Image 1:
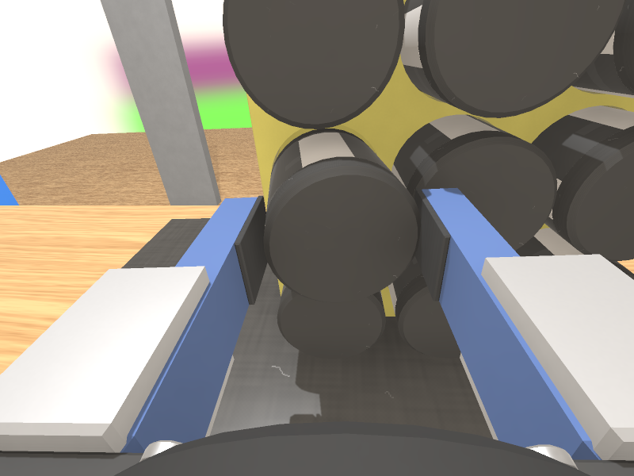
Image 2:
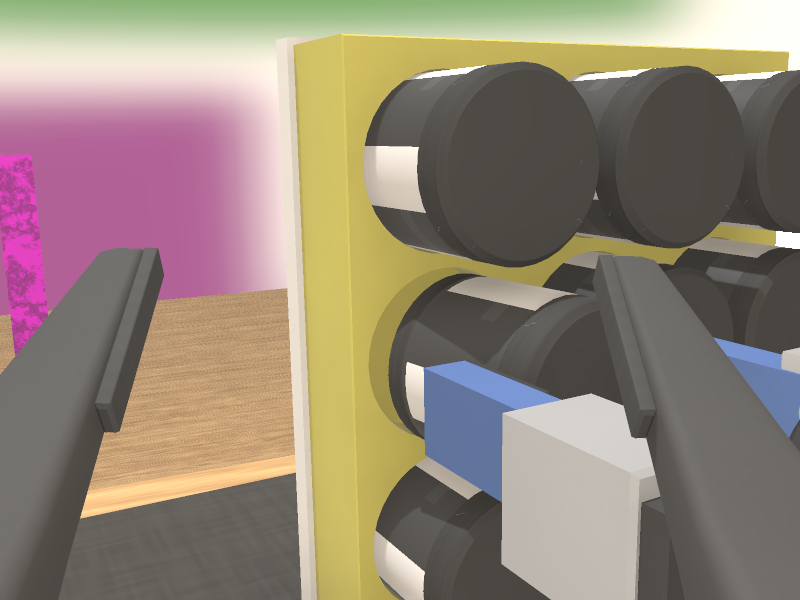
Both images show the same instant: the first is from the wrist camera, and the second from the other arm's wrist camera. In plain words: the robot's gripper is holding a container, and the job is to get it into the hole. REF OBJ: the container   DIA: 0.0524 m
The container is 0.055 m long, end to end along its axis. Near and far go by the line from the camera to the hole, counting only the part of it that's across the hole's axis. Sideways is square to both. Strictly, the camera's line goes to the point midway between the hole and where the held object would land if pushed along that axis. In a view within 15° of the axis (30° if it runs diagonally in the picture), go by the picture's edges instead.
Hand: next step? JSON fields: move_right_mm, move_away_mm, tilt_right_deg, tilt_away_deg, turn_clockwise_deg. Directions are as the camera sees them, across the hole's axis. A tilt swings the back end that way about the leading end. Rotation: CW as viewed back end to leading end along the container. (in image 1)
{"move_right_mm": 0.1, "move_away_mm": -0.2, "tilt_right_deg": -8, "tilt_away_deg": 0, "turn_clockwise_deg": 0}
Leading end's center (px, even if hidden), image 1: x=325, y=184
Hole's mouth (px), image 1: x=326, y=180
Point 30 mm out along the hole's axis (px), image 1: x=324, y=206
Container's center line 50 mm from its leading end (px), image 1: x=342, y=238
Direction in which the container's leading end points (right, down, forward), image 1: [-0.09, -0.51, 0.85]
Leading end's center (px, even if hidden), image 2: x=453, y=357
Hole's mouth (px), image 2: x=445, y=353
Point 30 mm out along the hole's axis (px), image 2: x=504, y=377
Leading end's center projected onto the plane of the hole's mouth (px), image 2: x=445, y=354
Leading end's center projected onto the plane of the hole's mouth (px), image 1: x=325, y=180
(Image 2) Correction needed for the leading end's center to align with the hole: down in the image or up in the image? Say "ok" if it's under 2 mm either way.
ok
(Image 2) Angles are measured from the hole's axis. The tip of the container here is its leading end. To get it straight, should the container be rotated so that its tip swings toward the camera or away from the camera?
Away from the camera
